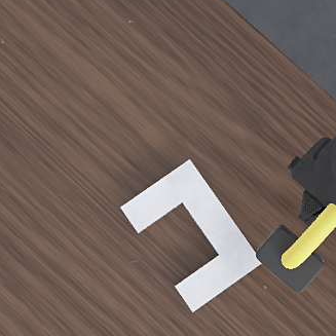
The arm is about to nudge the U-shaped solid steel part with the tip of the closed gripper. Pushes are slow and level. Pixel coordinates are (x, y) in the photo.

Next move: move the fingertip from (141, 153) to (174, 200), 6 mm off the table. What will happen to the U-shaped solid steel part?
It slides along with almost no turn.
